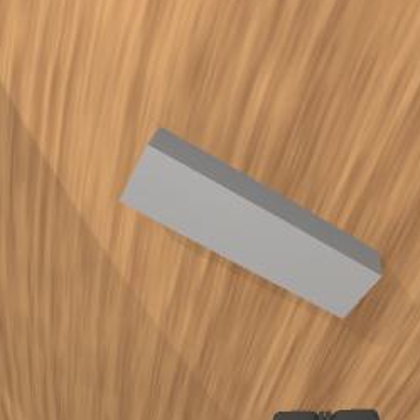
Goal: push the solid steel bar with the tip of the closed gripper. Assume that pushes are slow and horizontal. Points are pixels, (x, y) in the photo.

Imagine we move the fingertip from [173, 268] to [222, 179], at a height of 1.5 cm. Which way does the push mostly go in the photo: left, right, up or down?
up

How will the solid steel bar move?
It slides, and turns clockwise by about 35° (seen from above).
